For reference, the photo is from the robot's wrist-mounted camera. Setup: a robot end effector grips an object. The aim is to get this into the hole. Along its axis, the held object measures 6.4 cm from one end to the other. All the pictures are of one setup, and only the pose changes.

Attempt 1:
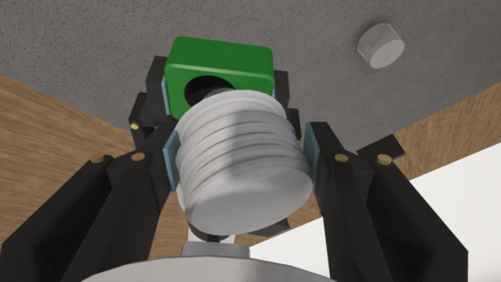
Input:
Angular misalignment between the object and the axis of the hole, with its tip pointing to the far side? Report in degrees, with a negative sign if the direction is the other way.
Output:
6

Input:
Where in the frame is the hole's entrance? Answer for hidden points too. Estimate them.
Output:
(211, 96)

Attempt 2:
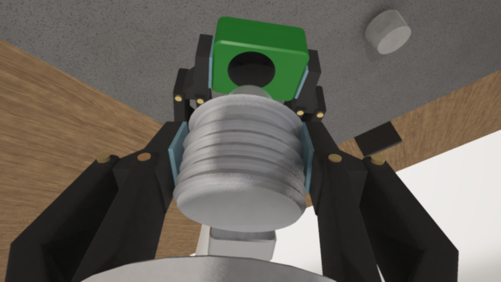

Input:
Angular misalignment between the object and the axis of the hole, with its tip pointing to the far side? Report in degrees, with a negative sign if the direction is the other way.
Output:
0

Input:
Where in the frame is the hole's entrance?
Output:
(251, 71)

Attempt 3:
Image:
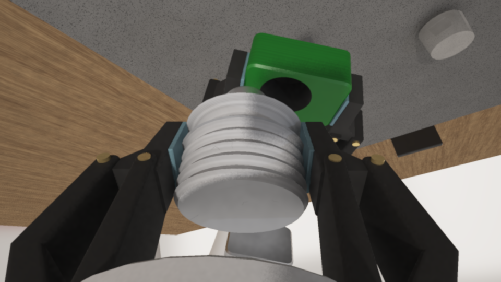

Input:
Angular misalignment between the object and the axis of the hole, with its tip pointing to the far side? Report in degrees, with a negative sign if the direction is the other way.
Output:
8

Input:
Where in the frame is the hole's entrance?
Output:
(285, 96)

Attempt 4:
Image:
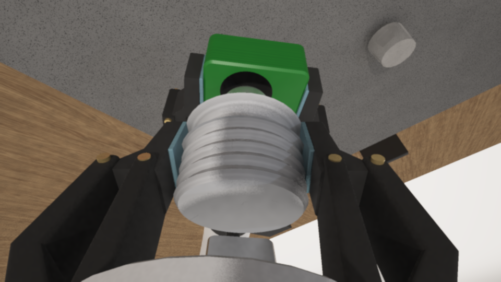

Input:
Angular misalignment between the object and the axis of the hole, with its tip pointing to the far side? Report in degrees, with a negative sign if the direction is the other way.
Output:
0

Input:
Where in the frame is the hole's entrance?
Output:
(246, 92)

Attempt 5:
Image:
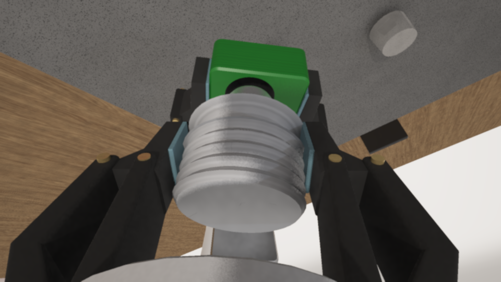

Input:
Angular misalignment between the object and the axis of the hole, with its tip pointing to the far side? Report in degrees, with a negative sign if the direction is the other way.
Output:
3

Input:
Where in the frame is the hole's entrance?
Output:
(249, 95)

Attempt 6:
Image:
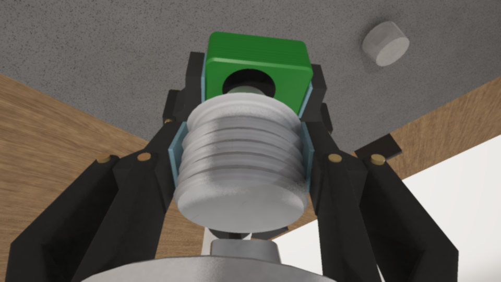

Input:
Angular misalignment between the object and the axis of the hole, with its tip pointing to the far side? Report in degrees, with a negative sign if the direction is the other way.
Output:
-1

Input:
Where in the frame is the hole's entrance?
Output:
(248, 90)
